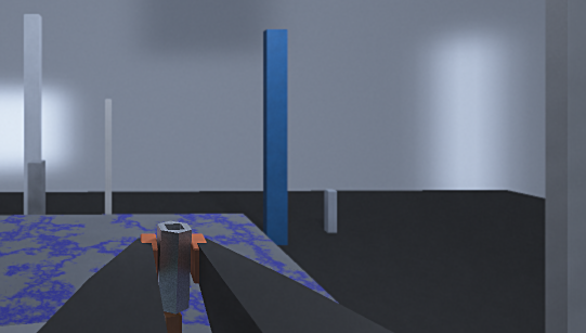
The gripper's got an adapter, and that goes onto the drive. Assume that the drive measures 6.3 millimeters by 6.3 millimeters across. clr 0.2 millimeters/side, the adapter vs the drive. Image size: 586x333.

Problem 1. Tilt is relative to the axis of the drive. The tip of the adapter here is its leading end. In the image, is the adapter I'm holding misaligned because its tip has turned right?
No
